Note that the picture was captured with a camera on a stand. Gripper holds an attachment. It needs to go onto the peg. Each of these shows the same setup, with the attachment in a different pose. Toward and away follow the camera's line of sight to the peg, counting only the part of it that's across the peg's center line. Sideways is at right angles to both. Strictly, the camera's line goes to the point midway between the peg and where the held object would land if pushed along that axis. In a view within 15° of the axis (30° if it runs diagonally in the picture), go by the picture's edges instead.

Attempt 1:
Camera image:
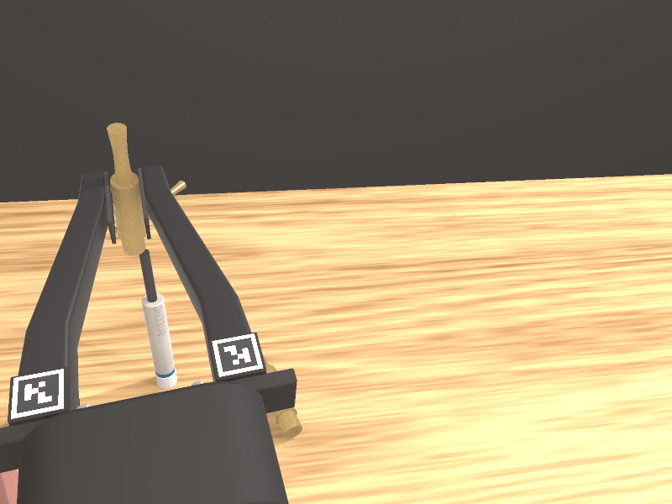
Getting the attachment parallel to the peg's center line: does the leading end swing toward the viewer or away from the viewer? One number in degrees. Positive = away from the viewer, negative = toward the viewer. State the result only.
-11
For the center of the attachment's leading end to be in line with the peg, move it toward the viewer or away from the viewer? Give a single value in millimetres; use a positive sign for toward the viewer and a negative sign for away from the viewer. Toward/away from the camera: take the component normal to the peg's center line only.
3
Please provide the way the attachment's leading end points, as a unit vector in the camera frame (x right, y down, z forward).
[-0.16, 0.65, 0.74]

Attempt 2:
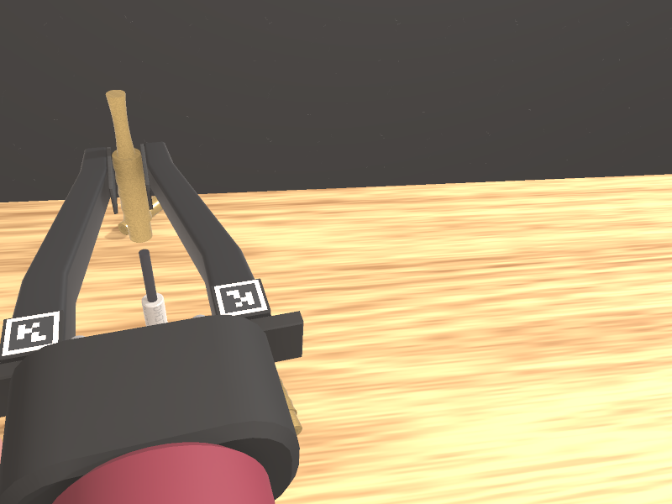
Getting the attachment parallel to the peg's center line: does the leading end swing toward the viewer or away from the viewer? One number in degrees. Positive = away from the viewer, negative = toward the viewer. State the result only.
0
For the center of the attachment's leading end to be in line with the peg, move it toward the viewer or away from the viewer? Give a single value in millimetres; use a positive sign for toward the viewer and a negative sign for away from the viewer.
0
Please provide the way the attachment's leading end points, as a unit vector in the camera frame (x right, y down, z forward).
[-0.07, 0.77, 0.63]
